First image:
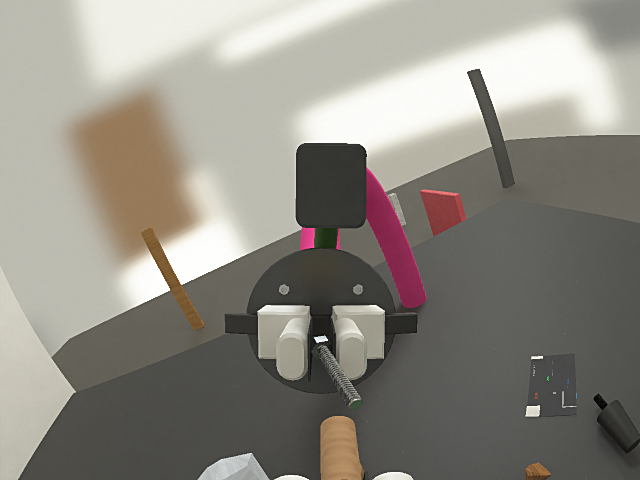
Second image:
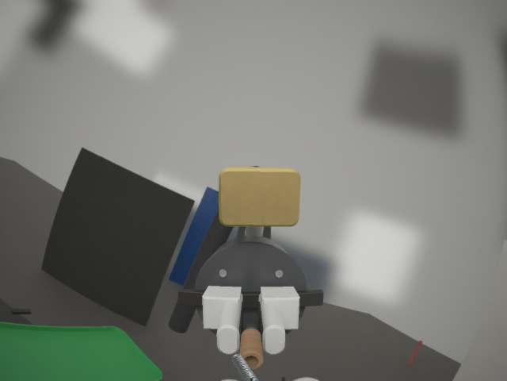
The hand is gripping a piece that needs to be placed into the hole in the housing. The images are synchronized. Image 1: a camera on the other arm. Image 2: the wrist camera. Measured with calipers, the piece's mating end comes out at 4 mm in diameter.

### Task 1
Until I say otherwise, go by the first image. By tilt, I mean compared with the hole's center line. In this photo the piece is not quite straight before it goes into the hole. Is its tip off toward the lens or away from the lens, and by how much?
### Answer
Away from the lens, 5°
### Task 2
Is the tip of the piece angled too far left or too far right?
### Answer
Too far right
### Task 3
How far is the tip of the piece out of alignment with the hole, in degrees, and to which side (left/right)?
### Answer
18 degrees, right
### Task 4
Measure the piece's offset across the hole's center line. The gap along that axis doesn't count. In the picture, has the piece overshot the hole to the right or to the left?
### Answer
It has overshot to the right.
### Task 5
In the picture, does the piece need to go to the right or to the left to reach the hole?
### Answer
It needs to go to the left.
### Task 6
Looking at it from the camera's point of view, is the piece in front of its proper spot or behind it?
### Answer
front
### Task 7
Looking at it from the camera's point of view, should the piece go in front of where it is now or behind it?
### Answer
behind
